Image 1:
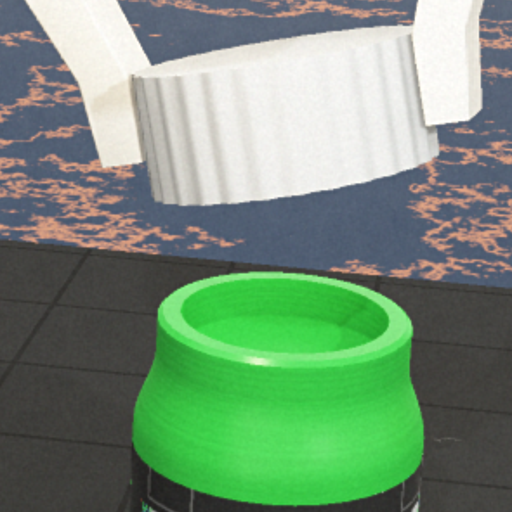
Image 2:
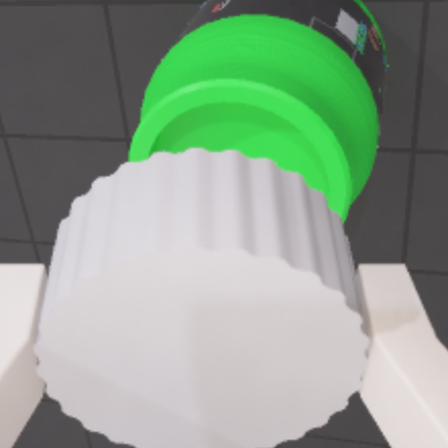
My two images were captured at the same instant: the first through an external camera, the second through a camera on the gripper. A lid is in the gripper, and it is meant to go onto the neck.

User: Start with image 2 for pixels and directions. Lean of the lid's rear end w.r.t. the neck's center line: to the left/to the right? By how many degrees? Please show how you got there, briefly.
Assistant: Leading end at [201, 268]
20 mm back along its center line: [201, 346]
If it were straight, that would be at [174, 335]
The difference has a component of 29.6 px to the right
At about 5.62 px/mm, that's 29.6 / 5.62 = 5.3 mm
Its rear end leans asin(5.3 / 20) = 15° that way, so its leading end points to the left
Answer: right, 15°
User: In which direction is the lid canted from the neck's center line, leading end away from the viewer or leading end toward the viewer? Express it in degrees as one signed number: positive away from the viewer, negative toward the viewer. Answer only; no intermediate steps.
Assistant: -2
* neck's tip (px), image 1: [285, 314]
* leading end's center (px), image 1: [295, 173]
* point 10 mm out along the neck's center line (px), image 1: [287, 267]
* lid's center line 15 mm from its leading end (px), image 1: [283, 100]
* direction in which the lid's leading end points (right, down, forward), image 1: [0.16, 0.98, 0.12]
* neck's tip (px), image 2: [235, 187]
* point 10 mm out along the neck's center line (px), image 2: [225, 211]
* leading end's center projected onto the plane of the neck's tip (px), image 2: [233, 189]
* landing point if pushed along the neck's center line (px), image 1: [287, 313]
